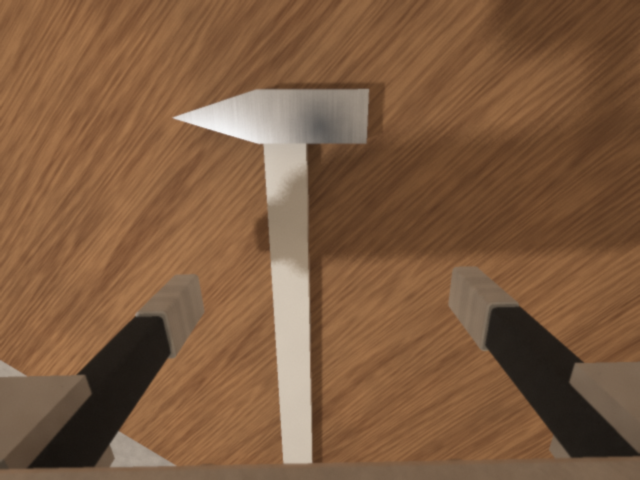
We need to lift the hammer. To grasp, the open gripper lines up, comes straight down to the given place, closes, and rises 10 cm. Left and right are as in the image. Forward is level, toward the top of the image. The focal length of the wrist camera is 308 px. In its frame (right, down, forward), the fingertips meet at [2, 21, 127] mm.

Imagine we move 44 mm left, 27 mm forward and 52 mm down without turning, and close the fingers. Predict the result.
It's held firmly, and lifts cleanly.
